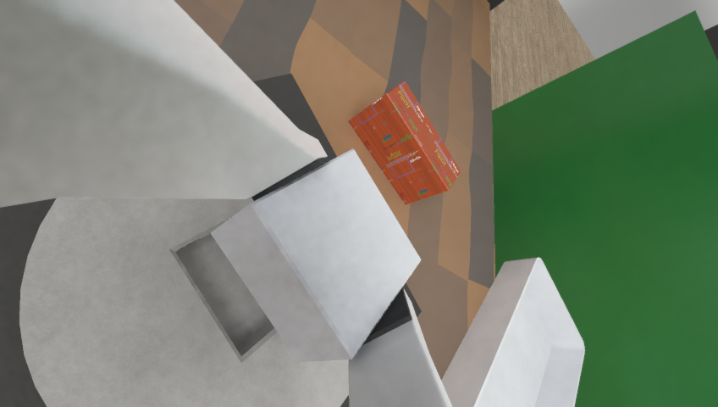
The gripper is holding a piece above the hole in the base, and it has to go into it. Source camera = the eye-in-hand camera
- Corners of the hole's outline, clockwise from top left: (175, 250), (277, 197), (327, 283), (242, 356)
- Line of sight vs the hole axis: 23.4°
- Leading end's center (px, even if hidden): (304, 257)
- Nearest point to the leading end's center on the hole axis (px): (300, 260)
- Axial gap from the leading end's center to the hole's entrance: 37.6 mm

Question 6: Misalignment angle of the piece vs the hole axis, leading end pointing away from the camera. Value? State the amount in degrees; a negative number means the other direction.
-6.1

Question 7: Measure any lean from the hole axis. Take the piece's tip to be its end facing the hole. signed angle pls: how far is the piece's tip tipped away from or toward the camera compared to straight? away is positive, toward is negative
-6.1°
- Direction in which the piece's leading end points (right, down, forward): [-0.68, 0.34, 0.65]

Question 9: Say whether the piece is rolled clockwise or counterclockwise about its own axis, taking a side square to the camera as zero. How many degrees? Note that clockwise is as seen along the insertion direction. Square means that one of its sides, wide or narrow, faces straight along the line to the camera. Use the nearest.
14.1° counterclockwise

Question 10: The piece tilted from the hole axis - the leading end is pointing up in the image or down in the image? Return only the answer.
Down

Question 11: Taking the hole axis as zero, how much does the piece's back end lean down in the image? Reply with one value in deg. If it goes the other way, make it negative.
-5.3
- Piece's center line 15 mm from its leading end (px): (327, 248)
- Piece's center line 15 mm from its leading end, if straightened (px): (325, 252)
